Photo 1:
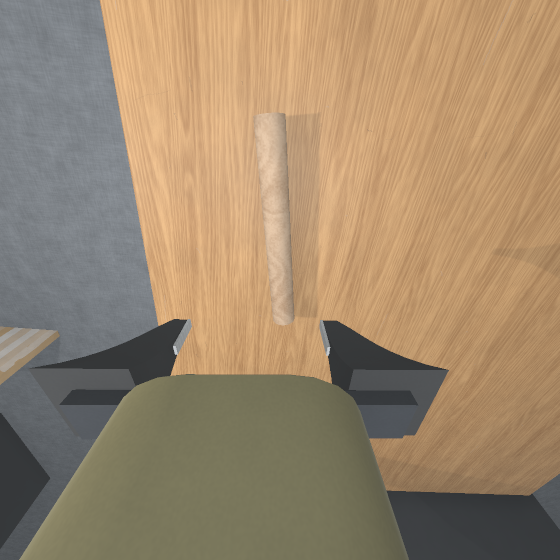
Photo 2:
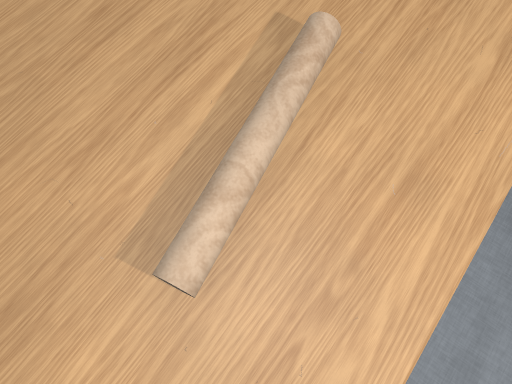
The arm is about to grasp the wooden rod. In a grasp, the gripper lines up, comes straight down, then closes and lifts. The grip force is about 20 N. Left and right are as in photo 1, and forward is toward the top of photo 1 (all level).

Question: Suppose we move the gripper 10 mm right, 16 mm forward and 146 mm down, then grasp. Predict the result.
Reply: It's held firmly, and lifts cleanly.

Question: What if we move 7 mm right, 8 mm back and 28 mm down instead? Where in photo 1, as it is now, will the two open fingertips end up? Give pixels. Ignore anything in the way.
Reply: (219, 304) and (322, 305)
